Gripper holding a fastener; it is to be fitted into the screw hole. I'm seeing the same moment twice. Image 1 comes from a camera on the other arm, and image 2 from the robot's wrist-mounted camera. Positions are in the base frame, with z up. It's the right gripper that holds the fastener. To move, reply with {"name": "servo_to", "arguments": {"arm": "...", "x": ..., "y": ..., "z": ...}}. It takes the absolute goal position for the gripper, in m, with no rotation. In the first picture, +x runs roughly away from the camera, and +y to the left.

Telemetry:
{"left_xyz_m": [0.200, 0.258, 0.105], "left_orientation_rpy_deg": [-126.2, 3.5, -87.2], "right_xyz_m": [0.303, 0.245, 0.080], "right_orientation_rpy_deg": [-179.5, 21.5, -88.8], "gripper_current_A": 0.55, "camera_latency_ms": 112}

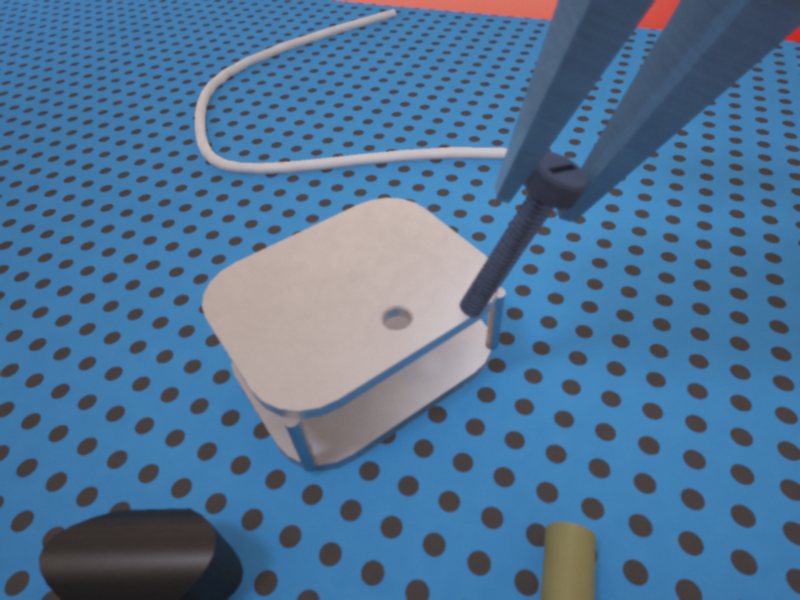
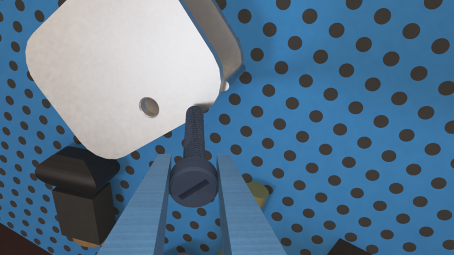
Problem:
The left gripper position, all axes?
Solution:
[0.200, 0.258, 0.105]
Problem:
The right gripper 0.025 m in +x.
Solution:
{"name": "servo_to", "arguments": {"arm": "right", "x": 0.328, "y": 0.245, "z": 0.080}}
